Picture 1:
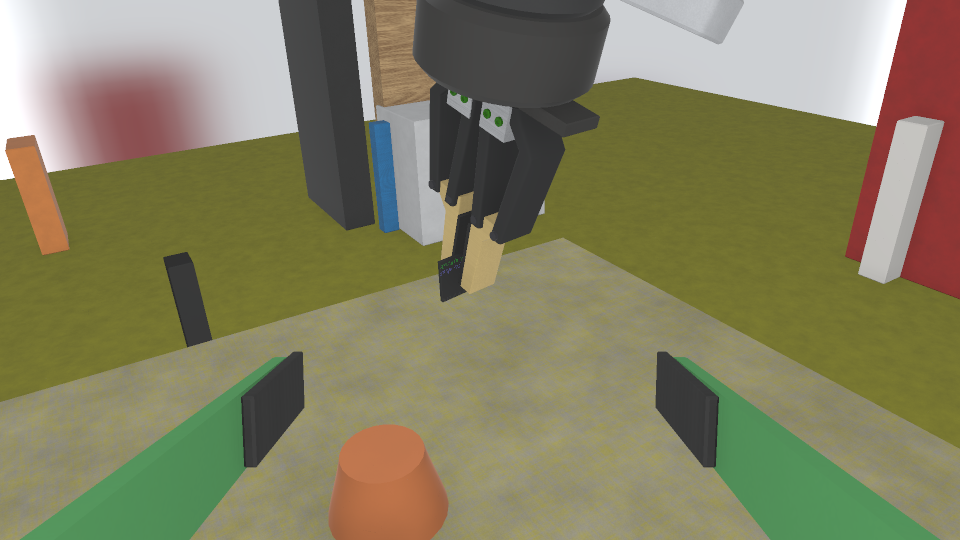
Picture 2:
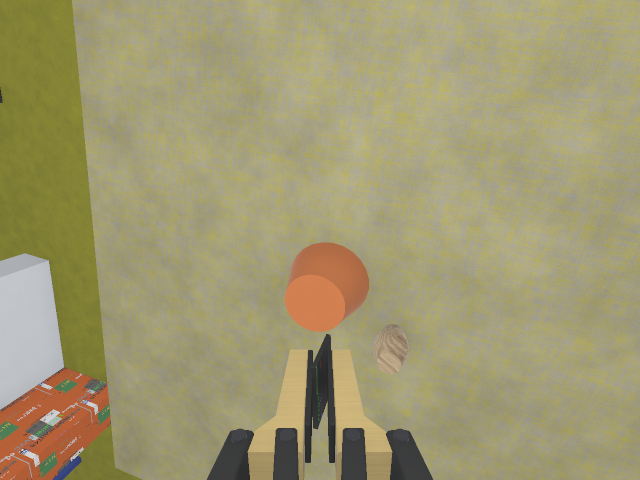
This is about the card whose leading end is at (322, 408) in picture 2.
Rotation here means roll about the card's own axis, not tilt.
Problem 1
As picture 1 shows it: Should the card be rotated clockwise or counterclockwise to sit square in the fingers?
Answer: Clockwise
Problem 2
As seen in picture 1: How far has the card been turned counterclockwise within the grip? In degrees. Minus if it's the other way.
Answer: 16
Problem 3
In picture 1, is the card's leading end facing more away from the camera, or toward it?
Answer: Toward
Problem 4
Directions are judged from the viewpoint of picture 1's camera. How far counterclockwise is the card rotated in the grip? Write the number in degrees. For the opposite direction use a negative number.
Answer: 16
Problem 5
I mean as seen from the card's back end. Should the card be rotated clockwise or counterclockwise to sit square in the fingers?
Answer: Counterclockwise
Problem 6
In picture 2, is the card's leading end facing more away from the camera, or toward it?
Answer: Away
